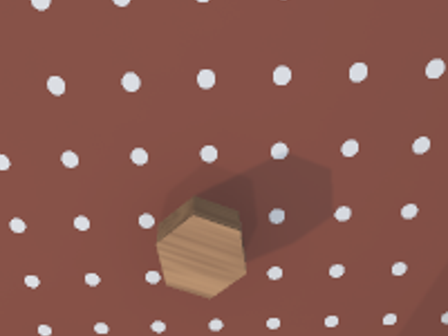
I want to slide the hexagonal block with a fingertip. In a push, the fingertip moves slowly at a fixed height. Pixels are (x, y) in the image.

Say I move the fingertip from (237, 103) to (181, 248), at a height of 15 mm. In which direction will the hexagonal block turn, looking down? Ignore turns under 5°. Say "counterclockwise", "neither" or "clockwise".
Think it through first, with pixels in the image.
In the image, it goes mostly down.
The center of mass is at (202, 248). Projected to the push's height, it's at (202, 253).
The push's line passes left of the center of mass.
Pushing down, left of the center of mass, turns it counterclockwise.
Answer: counterclockwise
